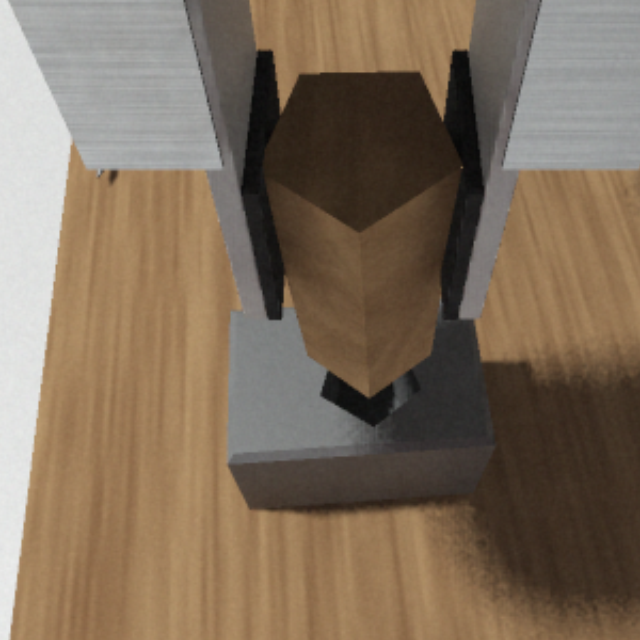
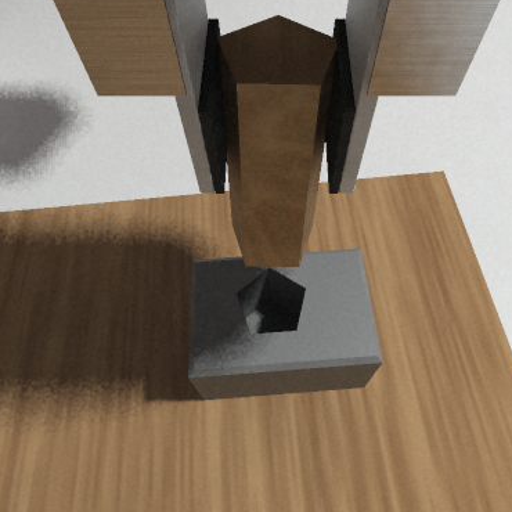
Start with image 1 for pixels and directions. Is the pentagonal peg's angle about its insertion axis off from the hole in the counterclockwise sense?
No.
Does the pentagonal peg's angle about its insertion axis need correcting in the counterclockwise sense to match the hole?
Yes.
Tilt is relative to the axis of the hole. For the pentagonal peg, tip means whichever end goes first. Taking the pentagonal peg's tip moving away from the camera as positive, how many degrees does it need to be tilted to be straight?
-6.1°
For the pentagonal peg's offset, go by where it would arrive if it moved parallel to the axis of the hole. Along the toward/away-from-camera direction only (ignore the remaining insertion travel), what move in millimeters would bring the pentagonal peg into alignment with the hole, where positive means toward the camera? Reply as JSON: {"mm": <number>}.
{"mm": -6}
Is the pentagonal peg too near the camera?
Yes
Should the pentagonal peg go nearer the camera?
No
